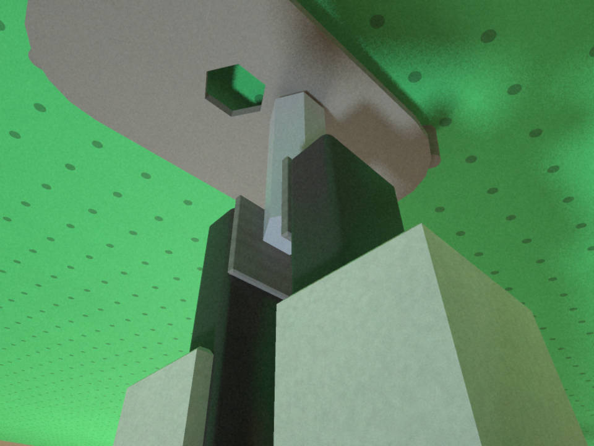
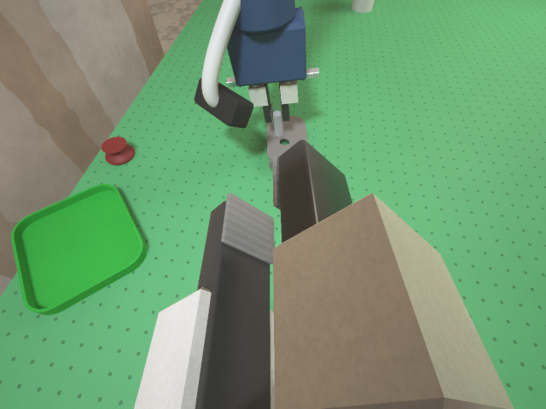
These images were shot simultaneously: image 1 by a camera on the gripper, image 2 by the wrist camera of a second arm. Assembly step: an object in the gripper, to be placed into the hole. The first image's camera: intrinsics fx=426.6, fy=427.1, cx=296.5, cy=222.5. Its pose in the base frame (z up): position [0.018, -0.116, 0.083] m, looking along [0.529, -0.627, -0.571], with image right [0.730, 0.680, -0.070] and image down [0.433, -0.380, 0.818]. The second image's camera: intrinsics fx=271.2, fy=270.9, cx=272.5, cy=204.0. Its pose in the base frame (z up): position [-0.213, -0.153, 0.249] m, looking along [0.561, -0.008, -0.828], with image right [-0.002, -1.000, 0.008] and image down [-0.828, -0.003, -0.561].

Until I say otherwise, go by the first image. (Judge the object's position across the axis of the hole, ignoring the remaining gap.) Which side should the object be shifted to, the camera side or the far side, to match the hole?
The camera side, 1.0 mm.
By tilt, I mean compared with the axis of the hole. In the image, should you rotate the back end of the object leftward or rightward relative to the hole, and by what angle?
Leftward, 3°
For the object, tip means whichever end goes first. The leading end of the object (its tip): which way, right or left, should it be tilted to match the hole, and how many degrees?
Right, 3°
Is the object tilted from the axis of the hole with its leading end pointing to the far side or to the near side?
Far side
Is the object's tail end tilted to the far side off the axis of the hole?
No
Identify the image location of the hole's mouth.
(234, 92)
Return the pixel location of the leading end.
(296, 115)
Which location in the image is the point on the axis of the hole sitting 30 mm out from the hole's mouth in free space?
(206, 209)
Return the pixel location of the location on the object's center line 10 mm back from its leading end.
(296, 147)
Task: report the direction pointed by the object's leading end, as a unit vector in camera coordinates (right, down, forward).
[0.00, -0.77, 0.64]
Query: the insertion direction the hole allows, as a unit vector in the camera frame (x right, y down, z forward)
[0.07, -0.82, 0.57]
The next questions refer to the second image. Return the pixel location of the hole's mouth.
(284, 141)
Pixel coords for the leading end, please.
(279, 133)
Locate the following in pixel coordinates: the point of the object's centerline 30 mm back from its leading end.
(277, 114)
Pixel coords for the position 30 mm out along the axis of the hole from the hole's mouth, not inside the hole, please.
(285, 122)
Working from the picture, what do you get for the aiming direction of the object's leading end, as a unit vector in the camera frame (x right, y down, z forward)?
[0.10, 0.56, 0.82]
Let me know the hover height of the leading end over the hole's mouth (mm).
2.2 mm
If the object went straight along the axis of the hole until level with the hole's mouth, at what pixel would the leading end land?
(279, 135)
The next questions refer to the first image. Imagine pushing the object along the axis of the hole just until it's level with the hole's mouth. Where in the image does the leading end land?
(297, 108)
